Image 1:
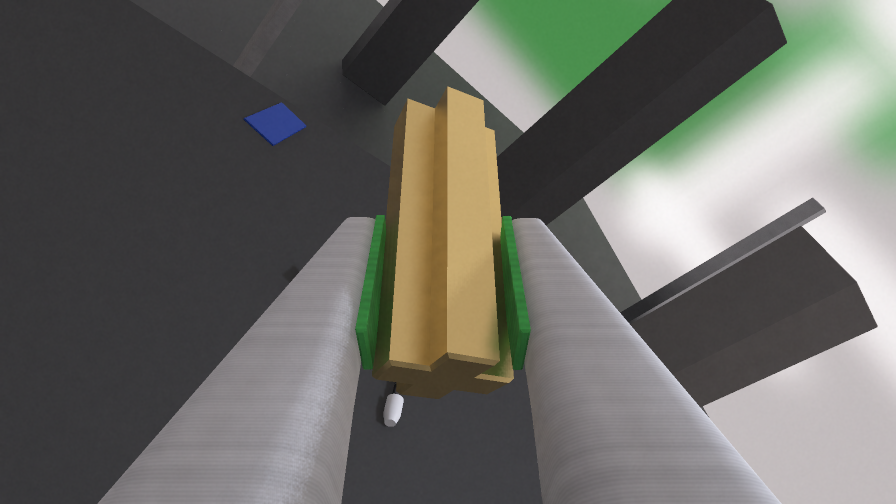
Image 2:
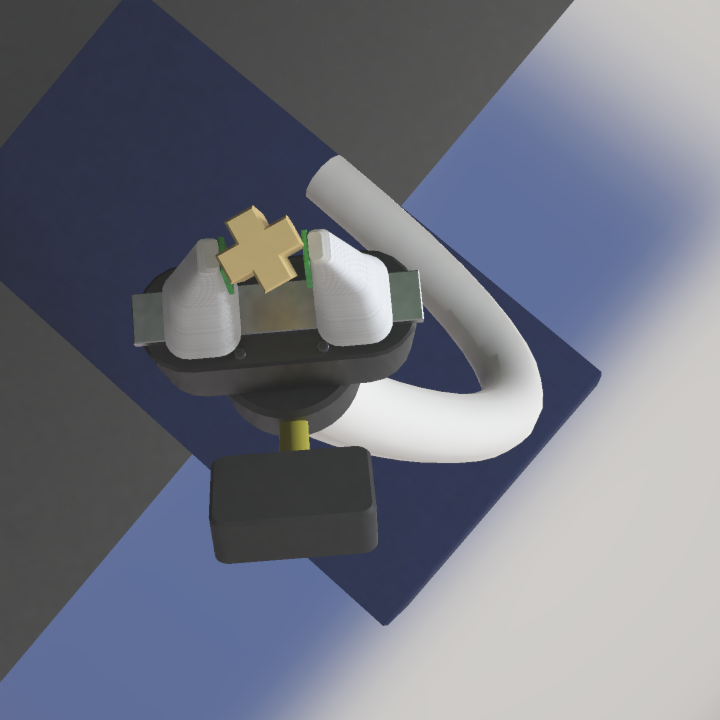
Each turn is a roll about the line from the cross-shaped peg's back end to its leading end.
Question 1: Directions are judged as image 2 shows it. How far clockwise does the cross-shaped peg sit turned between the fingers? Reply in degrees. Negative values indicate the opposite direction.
-24
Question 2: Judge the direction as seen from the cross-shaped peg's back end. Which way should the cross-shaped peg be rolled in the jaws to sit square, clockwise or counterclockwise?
Counterclockwise
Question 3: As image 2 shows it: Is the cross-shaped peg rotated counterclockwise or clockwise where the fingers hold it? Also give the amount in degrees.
Counterclockwise, 24°
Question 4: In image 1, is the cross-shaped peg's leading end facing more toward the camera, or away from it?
Away
